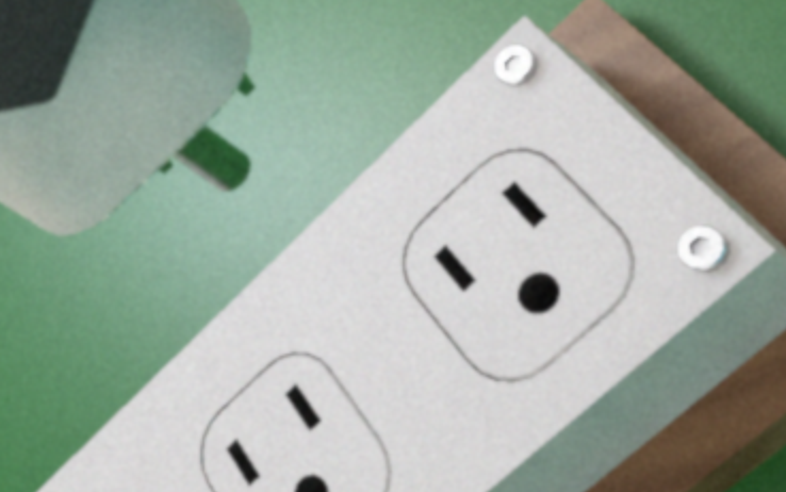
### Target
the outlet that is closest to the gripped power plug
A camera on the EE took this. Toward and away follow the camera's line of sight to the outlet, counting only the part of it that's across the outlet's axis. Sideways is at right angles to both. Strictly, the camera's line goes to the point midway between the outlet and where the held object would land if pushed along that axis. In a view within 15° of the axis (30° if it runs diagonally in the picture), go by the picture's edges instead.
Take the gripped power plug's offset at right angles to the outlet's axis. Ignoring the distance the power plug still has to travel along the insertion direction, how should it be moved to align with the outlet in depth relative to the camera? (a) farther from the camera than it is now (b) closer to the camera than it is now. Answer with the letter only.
b
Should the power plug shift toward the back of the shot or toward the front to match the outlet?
Toward the front
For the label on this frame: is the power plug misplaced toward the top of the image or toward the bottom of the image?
Bottom
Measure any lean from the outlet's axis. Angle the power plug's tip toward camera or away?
away
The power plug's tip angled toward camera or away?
toward
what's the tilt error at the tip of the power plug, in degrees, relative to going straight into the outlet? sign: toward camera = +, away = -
+10°
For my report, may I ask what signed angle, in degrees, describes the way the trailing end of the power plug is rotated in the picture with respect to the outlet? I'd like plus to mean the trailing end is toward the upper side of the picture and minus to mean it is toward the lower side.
+6°
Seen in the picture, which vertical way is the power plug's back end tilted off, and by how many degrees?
Up, 6°
